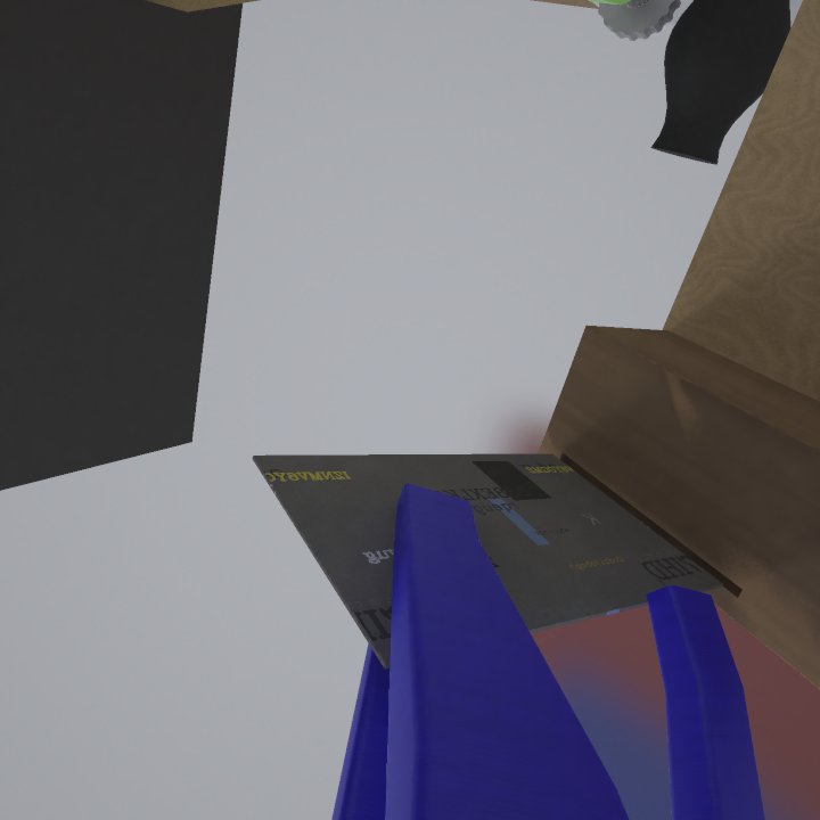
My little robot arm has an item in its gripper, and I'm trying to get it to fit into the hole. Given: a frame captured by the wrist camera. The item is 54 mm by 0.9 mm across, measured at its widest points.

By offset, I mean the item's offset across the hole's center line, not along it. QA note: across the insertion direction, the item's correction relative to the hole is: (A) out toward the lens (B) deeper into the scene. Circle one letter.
A
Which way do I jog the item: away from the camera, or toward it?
toward
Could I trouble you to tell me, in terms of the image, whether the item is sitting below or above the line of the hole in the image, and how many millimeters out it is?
Above, 1 mm
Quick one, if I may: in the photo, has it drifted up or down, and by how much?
Up, 1 mm
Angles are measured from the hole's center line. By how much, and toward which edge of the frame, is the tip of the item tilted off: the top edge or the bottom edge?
3.2° toward the bottom edge
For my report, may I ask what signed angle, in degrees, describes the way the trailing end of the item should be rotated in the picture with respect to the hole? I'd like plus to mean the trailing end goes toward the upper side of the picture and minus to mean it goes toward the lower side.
-3.2°
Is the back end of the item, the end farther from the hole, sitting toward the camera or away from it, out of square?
Toward the camera
